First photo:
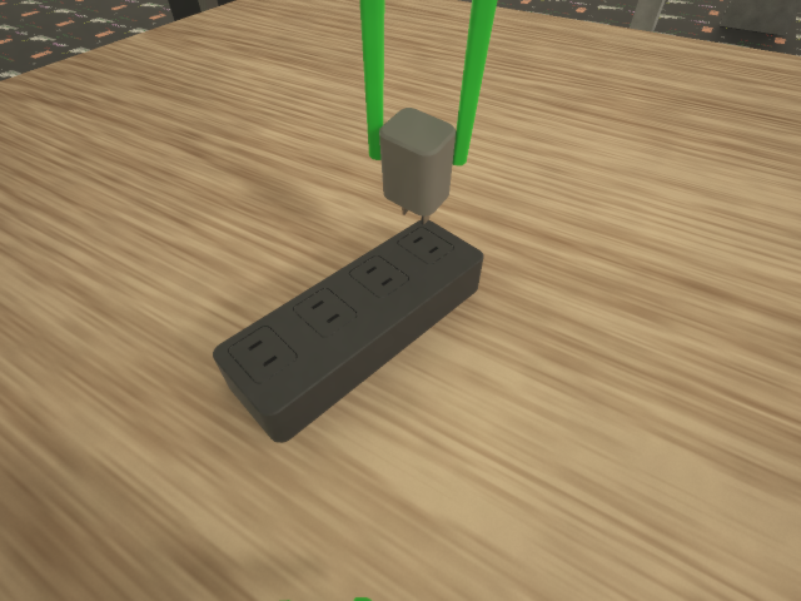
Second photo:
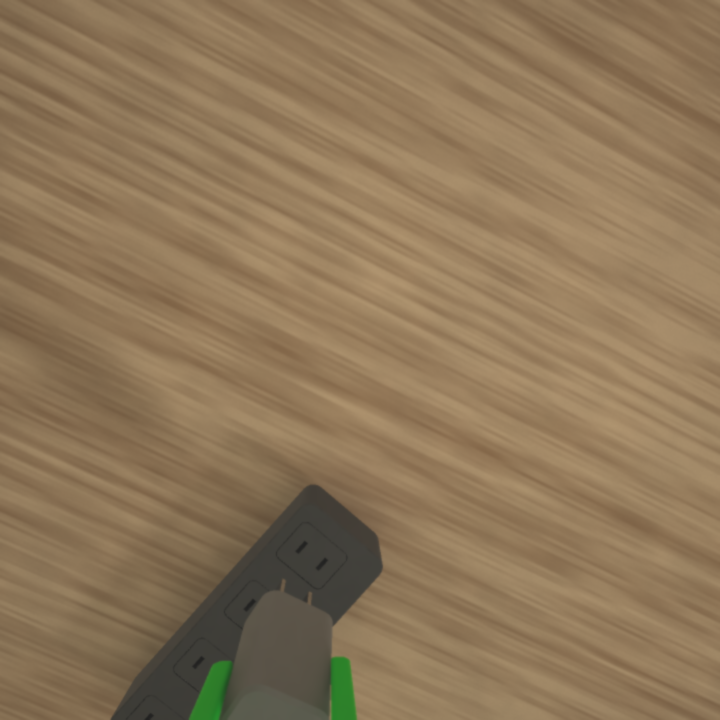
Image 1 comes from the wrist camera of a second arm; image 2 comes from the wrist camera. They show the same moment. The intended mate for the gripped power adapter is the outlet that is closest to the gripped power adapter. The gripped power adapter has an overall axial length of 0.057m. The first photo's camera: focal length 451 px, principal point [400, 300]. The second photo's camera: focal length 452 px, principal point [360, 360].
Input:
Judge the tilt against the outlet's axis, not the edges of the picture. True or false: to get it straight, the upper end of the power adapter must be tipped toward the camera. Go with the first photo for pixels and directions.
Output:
False
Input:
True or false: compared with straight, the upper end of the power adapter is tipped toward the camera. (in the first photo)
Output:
True
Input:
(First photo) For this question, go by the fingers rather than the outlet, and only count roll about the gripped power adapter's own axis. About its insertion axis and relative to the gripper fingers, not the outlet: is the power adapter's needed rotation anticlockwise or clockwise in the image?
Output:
anticlockwise
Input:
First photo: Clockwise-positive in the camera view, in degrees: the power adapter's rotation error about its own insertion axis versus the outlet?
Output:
-10°
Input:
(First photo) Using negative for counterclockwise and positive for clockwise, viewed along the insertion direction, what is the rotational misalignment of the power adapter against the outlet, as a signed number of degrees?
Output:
-10°
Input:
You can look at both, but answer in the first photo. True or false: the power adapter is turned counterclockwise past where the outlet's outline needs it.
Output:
True
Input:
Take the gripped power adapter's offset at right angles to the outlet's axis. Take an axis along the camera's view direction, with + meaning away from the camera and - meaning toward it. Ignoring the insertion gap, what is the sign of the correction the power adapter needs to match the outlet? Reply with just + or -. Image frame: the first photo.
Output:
+
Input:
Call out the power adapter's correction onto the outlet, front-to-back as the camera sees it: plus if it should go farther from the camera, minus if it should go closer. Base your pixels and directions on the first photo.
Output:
+3.2 mm
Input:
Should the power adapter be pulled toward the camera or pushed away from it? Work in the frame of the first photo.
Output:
pushed
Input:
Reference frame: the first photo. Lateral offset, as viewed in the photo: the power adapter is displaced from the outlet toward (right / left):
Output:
Left
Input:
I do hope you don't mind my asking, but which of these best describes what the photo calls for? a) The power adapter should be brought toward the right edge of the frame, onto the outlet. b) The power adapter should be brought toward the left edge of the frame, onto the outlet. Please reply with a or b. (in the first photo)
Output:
a
